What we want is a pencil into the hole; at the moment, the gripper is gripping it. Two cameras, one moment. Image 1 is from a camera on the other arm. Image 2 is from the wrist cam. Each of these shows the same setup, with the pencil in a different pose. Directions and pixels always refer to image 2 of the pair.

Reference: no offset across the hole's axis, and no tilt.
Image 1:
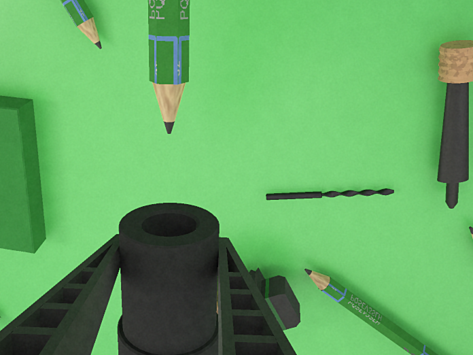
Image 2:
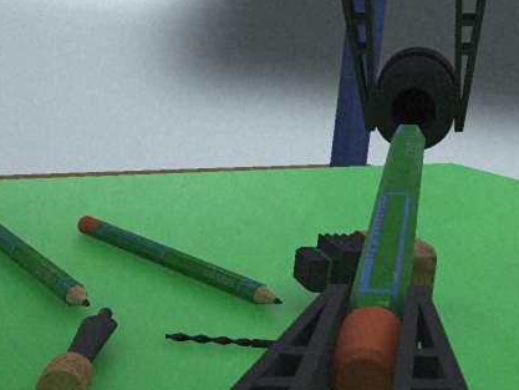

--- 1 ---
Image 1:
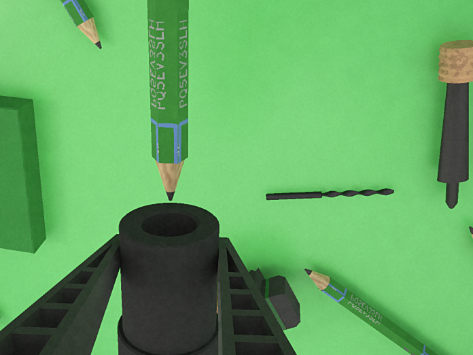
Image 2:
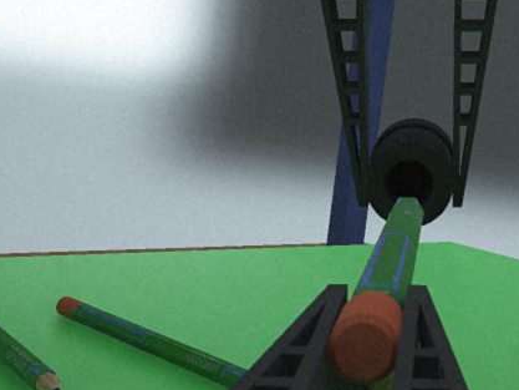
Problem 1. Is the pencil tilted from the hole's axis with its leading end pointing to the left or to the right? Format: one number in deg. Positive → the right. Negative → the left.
0
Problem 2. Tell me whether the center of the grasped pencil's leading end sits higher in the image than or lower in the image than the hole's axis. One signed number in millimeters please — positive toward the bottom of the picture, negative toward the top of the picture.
5
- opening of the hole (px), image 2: x=409, y=185

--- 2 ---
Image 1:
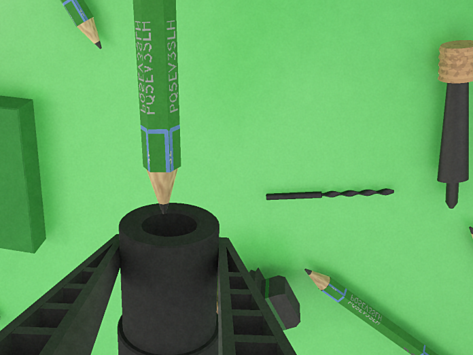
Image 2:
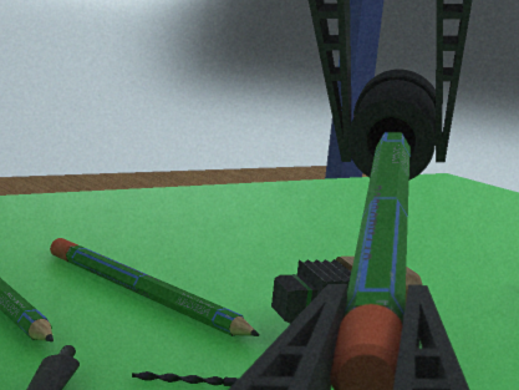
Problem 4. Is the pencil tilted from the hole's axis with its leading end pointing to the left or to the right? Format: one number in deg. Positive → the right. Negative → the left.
-2
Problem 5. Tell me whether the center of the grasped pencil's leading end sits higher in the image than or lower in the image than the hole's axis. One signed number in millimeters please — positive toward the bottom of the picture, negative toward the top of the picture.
-2
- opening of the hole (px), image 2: x=391, y=141

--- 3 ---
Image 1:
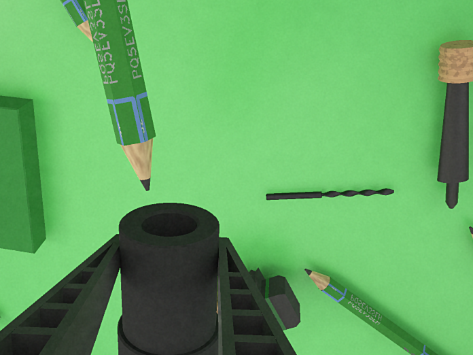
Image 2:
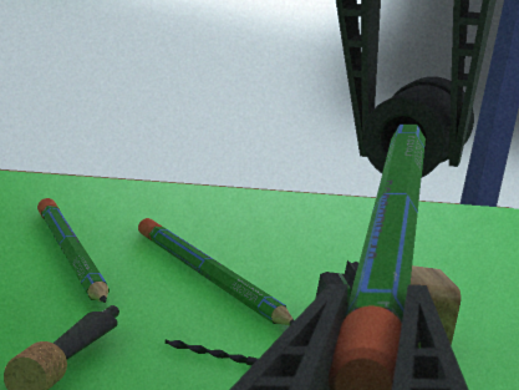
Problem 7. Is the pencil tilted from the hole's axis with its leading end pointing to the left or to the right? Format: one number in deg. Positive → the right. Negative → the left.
-11
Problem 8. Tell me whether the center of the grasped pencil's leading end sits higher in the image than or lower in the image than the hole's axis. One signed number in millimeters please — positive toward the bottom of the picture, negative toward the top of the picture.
-6
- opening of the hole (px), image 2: x=403, y=139

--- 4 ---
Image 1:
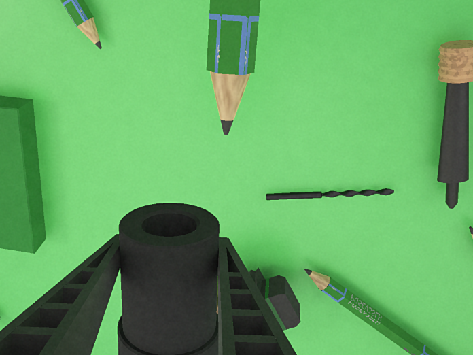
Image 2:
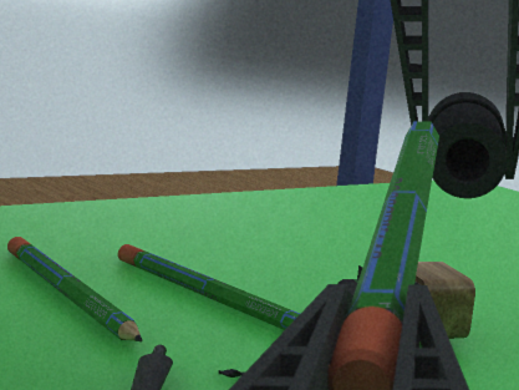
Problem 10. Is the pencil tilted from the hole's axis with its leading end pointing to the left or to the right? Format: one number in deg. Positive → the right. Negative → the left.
2
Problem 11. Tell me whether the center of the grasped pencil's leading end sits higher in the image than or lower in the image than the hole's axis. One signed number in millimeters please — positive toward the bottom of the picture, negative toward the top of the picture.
-18
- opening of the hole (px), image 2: x=467, y=160

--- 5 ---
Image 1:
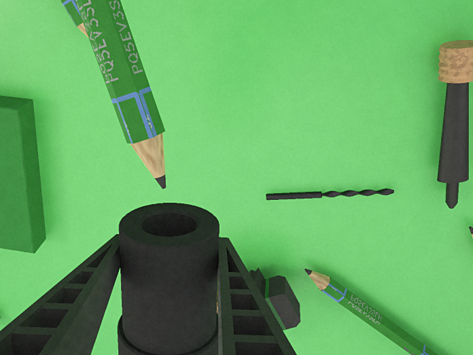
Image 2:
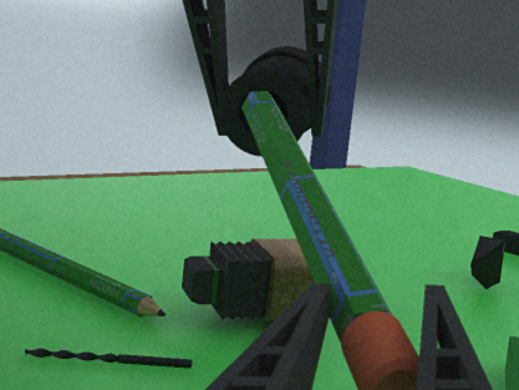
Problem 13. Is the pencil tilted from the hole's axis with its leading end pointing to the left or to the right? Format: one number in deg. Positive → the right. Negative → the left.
-19
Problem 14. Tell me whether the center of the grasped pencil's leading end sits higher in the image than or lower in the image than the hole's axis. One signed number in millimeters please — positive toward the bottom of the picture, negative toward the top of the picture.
-9
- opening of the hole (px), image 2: x=262, y=114
